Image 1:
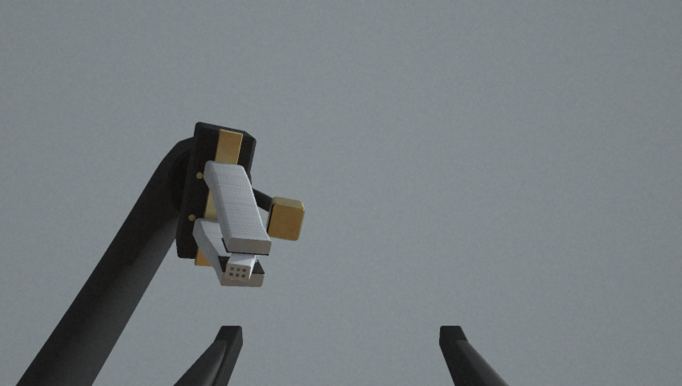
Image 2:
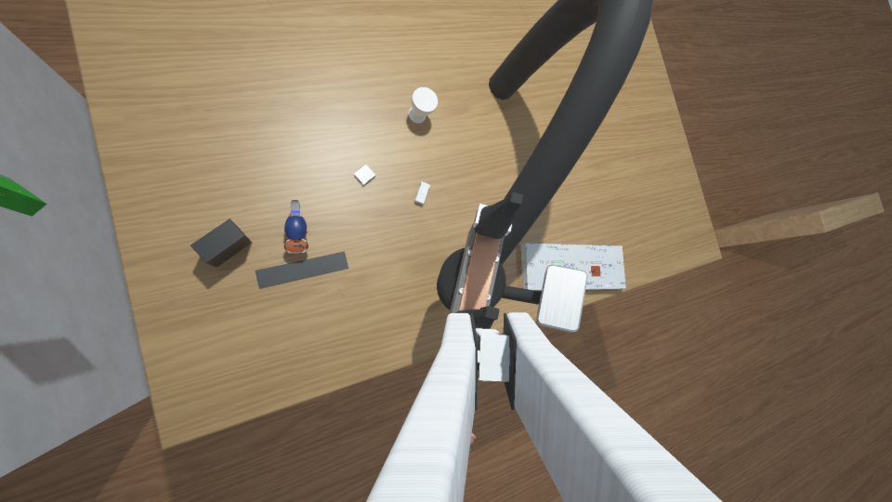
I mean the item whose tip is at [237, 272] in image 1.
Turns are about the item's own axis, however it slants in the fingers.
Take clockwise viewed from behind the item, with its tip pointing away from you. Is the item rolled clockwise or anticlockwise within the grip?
clockwise

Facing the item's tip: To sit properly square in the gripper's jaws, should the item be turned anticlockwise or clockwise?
clockwise

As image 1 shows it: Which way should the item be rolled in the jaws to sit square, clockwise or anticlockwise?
clockwise

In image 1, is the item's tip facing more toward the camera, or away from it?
toward

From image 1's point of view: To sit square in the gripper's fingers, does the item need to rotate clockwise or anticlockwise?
clockwise
